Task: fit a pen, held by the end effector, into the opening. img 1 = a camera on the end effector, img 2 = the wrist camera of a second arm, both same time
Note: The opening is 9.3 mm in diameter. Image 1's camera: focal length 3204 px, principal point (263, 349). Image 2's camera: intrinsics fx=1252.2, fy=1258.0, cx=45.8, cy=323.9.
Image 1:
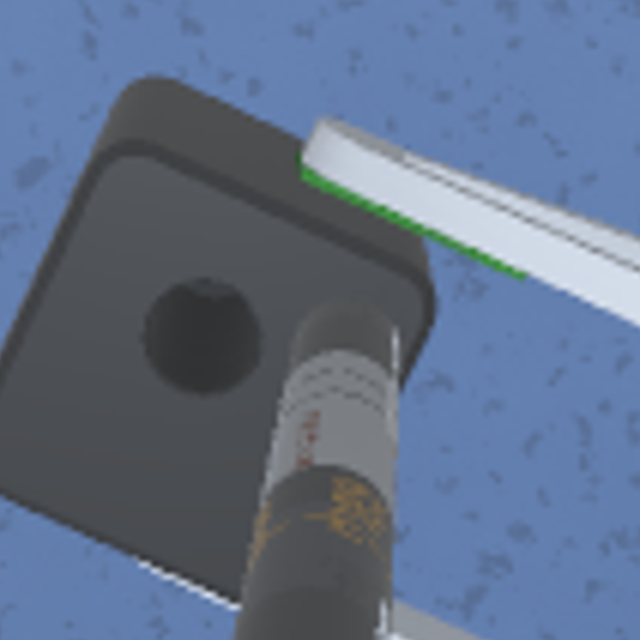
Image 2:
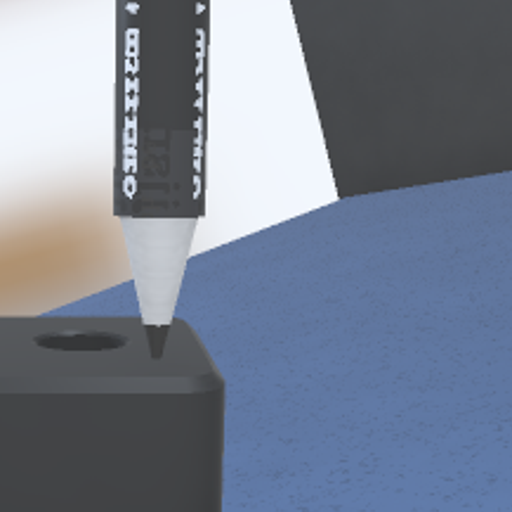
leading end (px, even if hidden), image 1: (350, 319)
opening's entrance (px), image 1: (203, 338)
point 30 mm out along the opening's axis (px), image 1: (191, 425)
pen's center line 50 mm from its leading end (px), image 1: (334, 456)
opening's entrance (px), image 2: (81, 340)
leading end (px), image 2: (156, 358)
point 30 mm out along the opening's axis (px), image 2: (82, 33)
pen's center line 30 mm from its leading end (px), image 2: (162, 25)
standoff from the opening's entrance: 0.4 mm
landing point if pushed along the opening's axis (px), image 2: (156, 363)
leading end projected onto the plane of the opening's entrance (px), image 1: (350, 318)

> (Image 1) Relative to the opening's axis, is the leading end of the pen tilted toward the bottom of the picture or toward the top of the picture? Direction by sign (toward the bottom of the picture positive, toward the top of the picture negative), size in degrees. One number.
1

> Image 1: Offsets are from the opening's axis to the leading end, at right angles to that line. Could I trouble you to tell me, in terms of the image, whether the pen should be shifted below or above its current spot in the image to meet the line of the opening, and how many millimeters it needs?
Below, 1.7 mm

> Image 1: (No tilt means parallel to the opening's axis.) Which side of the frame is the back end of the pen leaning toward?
Left
